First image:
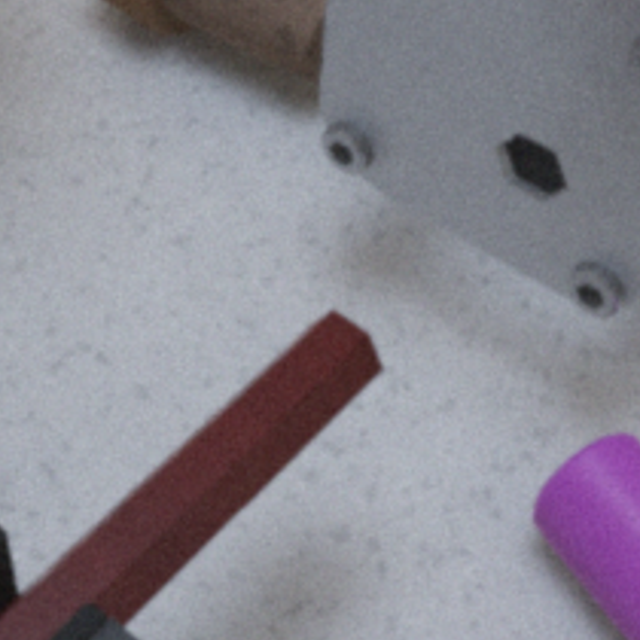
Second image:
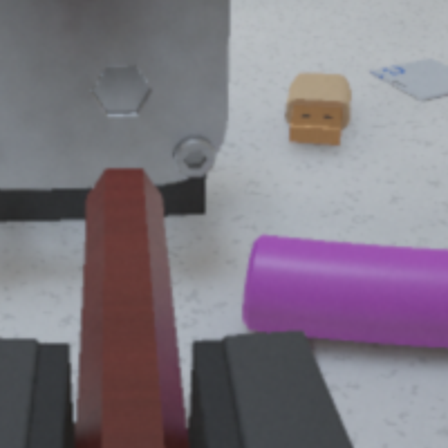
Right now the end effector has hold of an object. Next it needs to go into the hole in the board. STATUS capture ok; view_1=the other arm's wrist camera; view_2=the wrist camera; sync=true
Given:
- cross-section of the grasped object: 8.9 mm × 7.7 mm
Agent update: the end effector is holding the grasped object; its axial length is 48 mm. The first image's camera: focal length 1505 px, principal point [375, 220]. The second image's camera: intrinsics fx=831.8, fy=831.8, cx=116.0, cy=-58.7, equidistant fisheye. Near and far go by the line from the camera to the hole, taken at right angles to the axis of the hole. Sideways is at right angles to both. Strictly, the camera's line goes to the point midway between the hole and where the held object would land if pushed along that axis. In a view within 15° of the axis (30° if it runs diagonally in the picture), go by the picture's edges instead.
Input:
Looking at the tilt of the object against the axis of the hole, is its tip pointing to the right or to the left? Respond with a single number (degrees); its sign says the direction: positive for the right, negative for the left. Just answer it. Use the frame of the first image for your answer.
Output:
2
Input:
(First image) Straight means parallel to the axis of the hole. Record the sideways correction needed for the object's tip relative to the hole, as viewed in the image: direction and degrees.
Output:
Left, 2°
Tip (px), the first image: [348, 344]
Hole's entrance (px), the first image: [530, 168]
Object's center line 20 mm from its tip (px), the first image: [211, 476]
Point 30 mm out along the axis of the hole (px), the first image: [372, 338]
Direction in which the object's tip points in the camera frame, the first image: [0.62, -0.56, 0.56]
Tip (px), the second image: [124, 196]
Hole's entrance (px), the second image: [121, 91]
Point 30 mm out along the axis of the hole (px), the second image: [136, 184]
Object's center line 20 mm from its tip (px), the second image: [127, 295]
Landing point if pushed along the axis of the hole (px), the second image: [111, 95]
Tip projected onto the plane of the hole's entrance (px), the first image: [517, 166]
